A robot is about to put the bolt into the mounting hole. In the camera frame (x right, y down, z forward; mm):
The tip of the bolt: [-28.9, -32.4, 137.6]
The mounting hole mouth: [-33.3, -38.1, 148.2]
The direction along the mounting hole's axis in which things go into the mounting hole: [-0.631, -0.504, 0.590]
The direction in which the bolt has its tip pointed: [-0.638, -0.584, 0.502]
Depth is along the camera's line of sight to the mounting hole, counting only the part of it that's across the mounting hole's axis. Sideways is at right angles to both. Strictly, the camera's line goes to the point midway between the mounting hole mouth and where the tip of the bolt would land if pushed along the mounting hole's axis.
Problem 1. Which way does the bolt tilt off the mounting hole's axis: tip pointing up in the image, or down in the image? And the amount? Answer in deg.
4° up

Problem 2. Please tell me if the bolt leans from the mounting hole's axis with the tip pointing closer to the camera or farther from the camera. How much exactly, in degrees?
6° closer

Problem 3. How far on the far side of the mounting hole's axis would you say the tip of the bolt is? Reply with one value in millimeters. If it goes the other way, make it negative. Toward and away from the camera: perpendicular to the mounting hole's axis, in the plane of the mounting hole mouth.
-4.6
